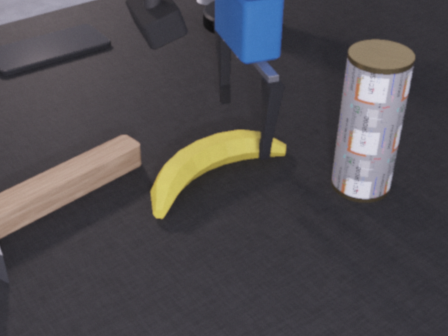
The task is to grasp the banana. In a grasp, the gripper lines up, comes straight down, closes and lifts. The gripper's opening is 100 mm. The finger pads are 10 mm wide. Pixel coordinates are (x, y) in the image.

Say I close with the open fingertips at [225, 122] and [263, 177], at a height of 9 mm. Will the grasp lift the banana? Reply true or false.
true
